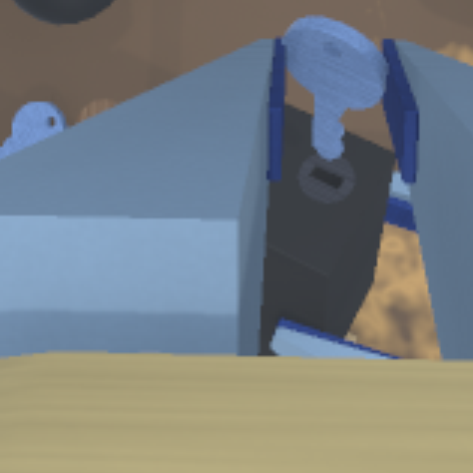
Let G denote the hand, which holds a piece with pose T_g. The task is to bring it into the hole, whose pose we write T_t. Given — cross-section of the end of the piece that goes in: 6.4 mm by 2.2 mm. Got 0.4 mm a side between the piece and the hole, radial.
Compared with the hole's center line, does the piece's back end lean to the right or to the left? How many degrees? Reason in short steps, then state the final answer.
Leading end at (328, 154)
30 mm back along its center line: (333, 71)
If it were straight, that would be at (334, 71)
The difference has a component of 0.2 px to the left
At about 5.4 px/mm, that's 0.2 / 5.4 = 0.0 mm
Its back end leans asin(0.0 / 30) = 0° that way
So: 0 degrees

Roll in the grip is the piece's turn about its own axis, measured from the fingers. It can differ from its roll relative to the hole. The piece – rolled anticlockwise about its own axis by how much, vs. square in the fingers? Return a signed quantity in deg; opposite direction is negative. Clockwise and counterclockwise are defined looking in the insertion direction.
-27
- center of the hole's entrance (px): (326, 177)
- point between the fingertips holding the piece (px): (333, 66)
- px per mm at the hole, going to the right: 4.6
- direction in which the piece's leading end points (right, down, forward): [0.00, 0.62, 0.78]
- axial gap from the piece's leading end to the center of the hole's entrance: 10.2 mm
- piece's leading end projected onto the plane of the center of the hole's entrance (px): (326, 178)
